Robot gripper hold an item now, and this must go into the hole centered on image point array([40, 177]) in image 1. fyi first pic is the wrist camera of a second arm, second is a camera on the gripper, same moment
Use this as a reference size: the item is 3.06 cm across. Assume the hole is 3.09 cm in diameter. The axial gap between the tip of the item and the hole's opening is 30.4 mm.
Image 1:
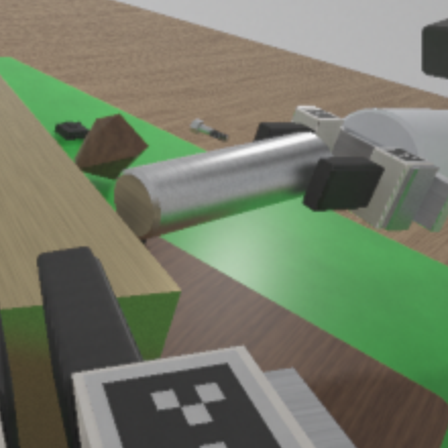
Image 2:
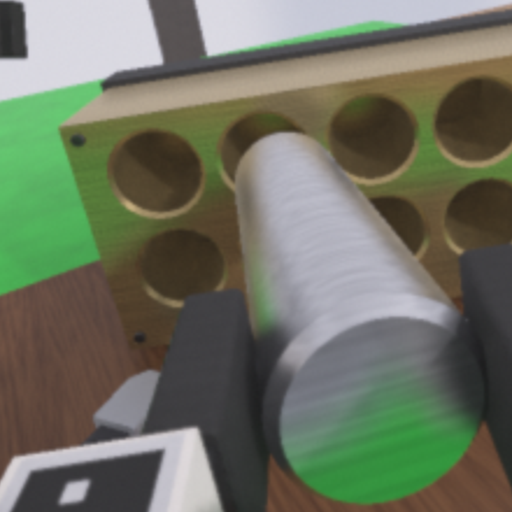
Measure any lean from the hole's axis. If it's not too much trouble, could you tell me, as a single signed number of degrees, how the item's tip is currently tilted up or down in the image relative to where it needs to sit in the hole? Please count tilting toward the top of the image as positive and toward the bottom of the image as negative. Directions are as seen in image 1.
-8.9°
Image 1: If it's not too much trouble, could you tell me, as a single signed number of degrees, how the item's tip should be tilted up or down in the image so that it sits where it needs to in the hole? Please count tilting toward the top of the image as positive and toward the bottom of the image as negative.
+8.9°
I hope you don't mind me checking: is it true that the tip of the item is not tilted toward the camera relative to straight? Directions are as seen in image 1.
No
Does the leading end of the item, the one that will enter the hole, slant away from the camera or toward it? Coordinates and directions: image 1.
toward
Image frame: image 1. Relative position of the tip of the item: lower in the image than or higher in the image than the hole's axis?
Lower
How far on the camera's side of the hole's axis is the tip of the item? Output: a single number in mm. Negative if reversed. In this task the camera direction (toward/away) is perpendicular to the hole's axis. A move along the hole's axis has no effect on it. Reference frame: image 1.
26.7
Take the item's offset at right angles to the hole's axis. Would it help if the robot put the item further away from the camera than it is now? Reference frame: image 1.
Yes
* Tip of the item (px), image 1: [132, 204]
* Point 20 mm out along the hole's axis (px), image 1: [81, 176]
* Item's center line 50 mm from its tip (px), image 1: [222, 183]
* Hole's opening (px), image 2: [372, 140]
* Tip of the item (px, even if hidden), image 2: [285, 180]
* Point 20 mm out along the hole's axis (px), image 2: [379, 159]
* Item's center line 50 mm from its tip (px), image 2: [312, 243]
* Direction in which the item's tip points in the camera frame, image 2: [-0.20, -0.22, 0.96]
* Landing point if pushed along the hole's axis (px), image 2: [287, 147]
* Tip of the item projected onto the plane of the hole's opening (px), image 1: [66, 207]
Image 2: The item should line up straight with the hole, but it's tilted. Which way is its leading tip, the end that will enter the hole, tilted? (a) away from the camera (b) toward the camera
a
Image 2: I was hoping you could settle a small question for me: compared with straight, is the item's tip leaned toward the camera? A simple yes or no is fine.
No
